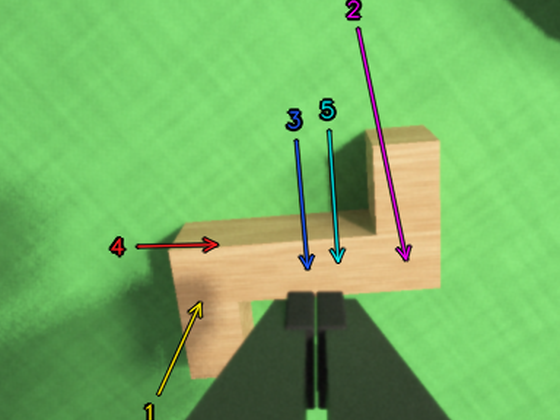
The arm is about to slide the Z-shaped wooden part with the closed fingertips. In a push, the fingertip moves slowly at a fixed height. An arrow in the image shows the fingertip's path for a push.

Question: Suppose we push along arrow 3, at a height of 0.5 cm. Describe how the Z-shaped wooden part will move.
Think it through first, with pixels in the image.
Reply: The push goes from [296, 140] to [307, 267].
In the image, it goes mostly down.
The center of mass is at [306, 253]. Projected to the push's height, it's at [306, 243].
The push's line passes through the center of mass.
Pushing down, through the center of mass, slides it with almost no turn.
Answer: It slides along with almost no turn.
